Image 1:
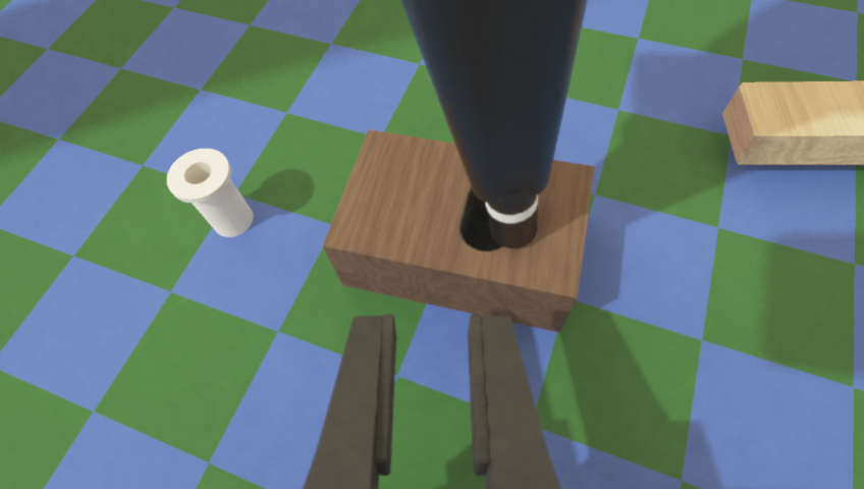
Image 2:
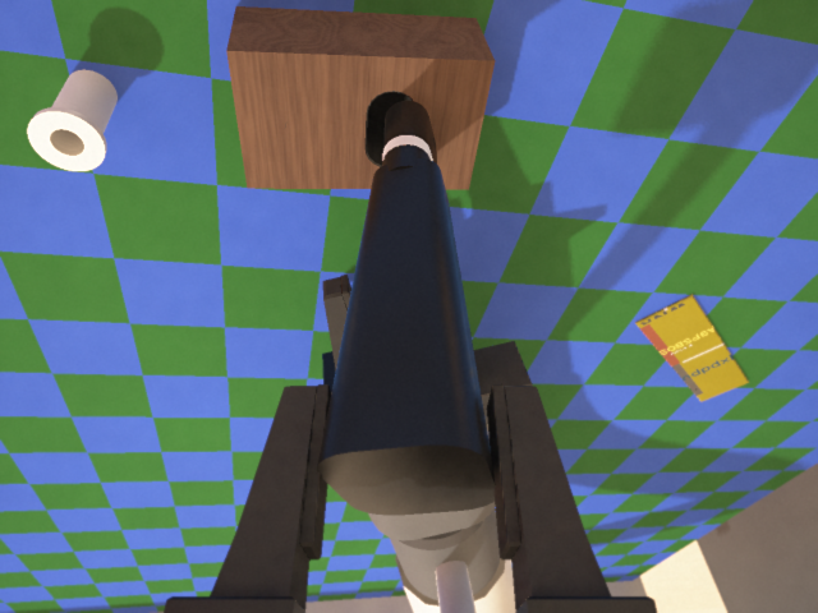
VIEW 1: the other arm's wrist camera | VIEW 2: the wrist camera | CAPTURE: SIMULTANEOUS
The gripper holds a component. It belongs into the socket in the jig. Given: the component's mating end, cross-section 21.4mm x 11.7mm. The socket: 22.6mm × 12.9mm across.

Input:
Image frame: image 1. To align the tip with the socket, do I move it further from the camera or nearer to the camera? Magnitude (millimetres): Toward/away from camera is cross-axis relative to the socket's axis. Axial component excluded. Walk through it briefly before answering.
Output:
Image 1: tip at [510, 212], socket at [489, 212]
Image 2: tip at [411, 133], socket at [391, 131]
Let g be the gap along the axis, d the offset away from image 1's camera, and s the offset to the right in image 1
s ≈ 5.4 mm
In image 1 it looks 0.3 mm out along the axis: 0.53 g + 0.85 d - 0.03 s = 0.3
In image 2 it looks 1.3 mm out along the axis: 0.53 g - 0.84 d + 0.1 s = 1.3
Solving: g = 1.2 mm, d = -0.2 mm
=> further, 0.2 mm
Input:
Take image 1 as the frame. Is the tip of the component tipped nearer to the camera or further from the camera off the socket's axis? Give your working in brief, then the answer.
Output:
Tip at [510, 212]
50 mm back along its center line: [499, 76]
If it were straight, that would be at [533, 62]
The difference has a component of 14.9 px nearer to the camera
At about 4.19 px/mm, that's 14.9 / 4.19 = 3.6 mm
Its rear end leans asin(3.6 / 50) = 4° that way, so its tip points further from the camera
=> further
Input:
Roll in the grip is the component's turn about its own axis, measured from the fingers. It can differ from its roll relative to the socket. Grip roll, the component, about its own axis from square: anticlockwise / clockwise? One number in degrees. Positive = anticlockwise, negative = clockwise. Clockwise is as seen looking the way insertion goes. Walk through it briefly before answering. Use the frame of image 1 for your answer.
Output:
Across its tip, its midline runs from [489, 216] to [532, 209]
Square in the fingers, that would run from [489, 211] to [532, 213]
So it's rolled about 13° anticlockwise
=> 13
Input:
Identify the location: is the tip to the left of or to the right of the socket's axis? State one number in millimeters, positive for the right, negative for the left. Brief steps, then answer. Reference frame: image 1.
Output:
Tip at [510, 212], socket at [489, 212]
Gap along the axis ≈ 1.1 mm
Pushed straight in, it lands at [510, 215]
Its miss has a component of 21.0 px to the right
Scale that way ≈ 3.86 px/mm
Offset = 21.0 / 3.86 = 5.4 mm
=> 5.4
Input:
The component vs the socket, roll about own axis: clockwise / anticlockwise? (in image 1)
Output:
anticlockwise
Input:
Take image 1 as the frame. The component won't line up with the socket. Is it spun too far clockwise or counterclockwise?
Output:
It's spun 19° too far counterclockwise.
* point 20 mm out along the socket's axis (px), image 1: [493, 166]
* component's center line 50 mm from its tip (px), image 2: [411, 275]
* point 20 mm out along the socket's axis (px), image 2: [398, 176]
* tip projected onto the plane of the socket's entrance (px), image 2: [411, 131]
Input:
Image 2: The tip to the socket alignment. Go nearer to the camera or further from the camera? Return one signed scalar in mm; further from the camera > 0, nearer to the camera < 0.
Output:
-0.9
